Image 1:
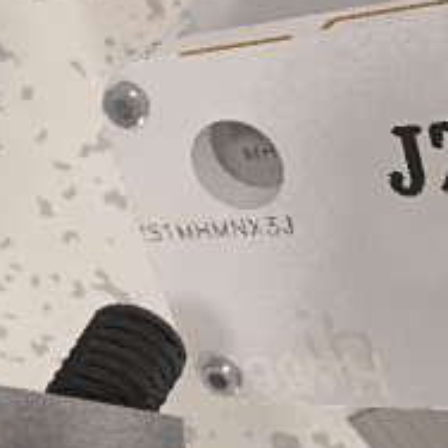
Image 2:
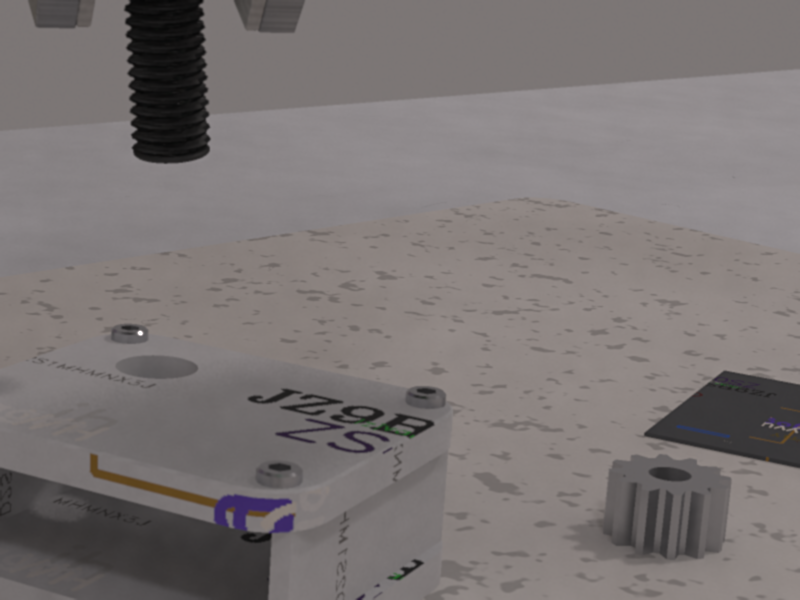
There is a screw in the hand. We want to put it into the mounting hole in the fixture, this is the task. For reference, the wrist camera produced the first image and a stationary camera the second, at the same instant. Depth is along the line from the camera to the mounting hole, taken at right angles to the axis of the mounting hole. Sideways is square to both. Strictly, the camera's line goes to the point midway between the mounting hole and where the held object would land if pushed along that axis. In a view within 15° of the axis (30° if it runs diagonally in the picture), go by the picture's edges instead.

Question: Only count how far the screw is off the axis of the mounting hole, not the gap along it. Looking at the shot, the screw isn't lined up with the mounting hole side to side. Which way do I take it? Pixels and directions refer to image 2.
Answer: Left
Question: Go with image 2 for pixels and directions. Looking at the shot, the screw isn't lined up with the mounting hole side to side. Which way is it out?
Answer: Right
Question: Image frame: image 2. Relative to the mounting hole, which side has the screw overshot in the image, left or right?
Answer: Right
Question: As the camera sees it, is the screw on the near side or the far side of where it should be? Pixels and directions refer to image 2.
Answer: the near side
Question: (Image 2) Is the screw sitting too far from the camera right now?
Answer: No
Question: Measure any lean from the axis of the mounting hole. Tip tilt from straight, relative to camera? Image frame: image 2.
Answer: 6° away from the camera.
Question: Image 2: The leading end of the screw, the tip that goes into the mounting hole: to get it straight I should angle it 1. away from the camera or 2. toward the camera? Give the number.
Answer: 2
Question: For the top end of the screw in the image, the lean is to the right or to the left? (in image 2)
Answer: left
